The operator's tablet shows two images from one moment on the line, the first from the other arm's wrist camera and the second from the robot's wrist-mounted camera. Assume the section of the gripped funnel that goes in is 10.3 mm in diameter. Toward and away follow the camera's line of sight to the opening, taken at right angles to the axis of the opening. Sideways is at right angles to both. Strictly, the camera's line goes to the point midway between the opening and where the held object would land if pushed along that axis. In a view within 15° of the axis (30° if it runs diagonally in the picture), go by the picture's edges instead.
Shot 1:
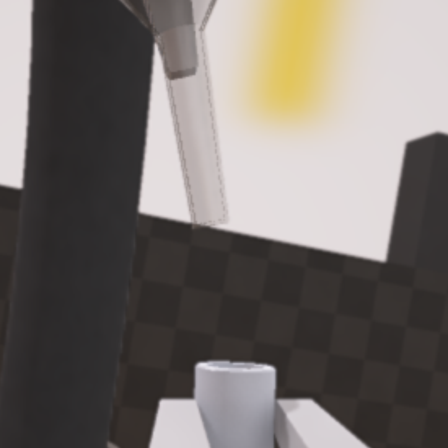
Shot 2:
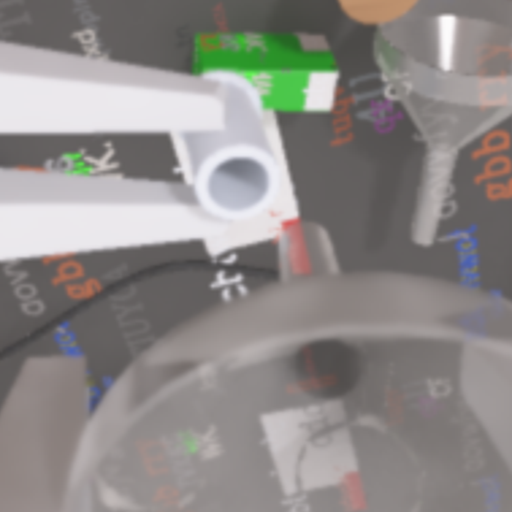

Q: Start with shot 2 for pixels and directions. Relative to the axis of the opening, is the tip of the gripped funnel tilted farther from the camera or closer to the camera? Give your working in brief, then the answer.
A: Tip at (304, 244)
50 mm back along its center line: (332, 403)
If it were straight, that would be at (387, 468)
The difference has a component of 68.3 px closer to the camera
At about 6.04 px/mm, that's 68.3 / 6.04 = 11.3 mm
Its back end leans asin(11.3 / 50) = 13° that way, so its tip points farther from the camera
Final answer: farther
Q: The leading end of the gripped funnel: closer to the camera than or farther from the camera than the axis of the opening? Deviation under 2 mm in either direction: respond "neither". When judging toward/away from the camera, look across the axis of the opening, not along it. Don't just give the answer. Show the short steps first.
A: Shot 2: tip at (304, 244), opening at (238, 184)
Shot 1: tip at (210, 225), opening at (235, 365)
Let g be the gap along the axis, d the offset away from shot 2's camera, and s the offset to the right in shot 2
s ≈ 7.6 mm
In shot 2 it looks 12.6 mm out along the axis: 0.51 g + 0.86 d - 0.03 s = 12.6
In shot 1 it looks 30.8 mm out along the axis: 1.0 g + 0.04 d + 0.08 s = 30.8
Solving: g = 30.3 mm, d = -3.1 mm
Final answer: closer
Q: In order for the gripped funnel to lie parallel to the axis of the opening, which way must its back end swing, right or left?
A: right
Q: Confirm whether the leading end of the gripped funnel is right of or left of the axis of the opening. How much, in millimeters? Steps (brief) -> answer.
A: Tip at (304, 244), opening at (238, 184)
Gap along the axis ≈ 30.5 mm
Pushed straight in, it lands at (271, 157)
Its miss has a component of 40.0 px right
Scale that way ≈ 5.27 px/mm
Offset = 40.0 / 5.27 = 7.6 mm
Final answer: 7.6 mm right
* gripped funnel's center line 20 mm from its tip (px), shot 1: (196, 134)
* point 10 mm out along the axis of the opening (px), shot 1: (236, 318)
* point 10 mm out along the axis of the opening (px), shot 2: (246, 211)
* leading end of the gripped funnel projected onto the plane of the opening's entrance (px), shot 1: (206, 362)
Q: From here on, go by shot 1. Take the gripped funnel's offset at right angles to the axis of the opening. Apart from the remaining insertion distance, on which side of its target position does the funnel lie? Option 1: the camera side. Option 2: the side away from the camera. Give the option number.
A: 2
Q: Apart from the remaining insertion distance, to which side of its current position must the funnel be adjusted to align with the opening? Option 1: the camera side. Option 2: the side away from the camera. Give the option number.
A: 1
